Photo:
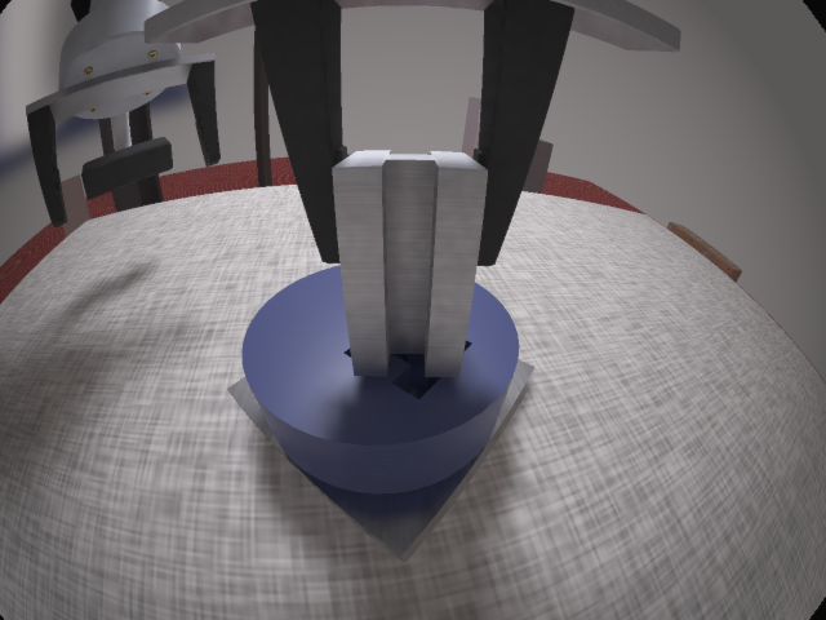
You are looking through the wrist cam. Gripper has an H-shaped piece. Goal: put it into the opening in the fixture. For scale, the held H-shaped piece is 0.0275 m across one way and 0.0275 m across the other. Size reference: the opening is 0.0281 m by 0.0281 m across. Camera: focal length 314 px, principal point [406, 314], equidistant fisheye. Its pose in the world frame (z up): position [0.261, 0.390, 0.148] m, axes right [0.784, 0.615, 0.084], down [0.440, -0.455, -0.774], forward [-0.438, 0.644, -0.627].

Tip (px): [407, 342]
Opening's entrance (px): [409, 348]
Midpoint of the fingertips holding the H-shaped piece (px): [408, 259]
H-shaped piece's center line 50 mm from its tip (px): [410, 163]
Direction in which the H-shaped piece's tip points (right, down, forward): [-0.01, 0.81, 0.58]
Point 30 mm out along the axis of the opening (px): [411, 256]
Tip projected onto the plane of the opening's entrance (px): [407, 350]
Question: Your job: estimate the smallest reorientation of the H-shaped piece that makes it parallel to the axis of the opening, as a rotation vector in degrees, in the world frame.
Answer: [0, 0, 0]
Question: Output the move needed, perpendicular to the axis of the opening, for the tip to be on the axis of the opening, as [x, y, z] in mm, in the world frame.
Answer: [0.0, 1.1, 0.0]
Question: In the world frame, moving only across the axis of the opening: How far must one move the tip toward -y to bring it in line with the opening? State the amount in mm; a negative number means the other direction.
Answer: -1
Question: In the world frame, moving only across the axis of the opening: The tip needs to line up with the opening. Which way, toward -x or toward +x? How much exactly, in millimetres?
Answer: 0 mm
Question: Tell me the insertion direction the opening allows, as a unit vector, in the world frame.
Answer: [0.09, 0.00, -1.00]
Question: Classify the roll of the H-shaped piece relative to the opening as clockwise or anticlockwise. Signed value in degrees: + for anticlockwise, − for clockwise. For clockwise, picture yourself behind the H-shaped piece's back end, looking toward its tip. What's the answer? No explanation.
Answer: 37.2
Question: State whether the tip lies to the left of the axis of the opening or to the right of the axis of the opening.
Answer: Left
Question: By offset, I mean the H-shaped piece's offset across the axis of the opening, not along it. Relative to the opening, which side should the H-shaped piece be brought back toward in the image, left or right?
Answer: Right
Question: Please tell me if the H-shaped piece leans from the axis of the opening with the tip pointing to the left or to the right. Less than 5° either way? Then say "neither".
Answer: neither
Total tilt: 0.0°
